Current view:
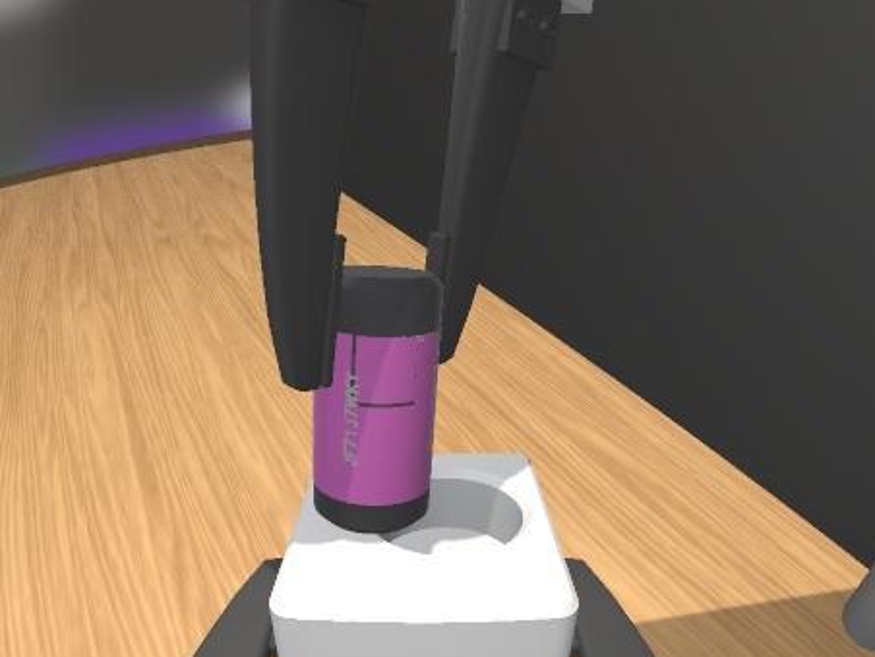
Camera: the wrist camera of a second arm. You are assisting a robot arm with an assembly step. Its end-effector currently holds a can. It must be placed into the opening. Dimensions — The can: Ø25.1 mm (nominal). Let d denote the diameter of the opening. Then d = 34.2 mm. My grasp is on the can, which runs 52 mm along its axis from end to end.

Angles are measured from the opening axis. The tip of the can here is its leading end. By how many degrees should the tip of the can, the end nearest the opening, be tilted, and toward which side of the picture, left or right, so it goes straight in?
3° to the right
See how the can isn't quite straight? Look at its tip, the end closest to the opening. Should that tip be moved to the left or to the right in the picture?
Right
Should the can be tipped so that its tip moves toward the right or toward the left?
Its tip should move toward the right.
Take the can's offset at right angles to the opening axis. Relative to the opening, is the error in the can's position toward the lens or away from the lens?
Toward the lens
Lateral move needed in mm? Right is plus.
17.0 mm
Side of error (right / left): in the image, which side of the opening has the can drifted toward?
Left
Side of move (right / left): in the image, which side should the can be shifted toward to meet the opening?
Right
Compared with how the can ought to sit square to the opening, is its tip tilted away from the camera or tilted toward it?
Toward it
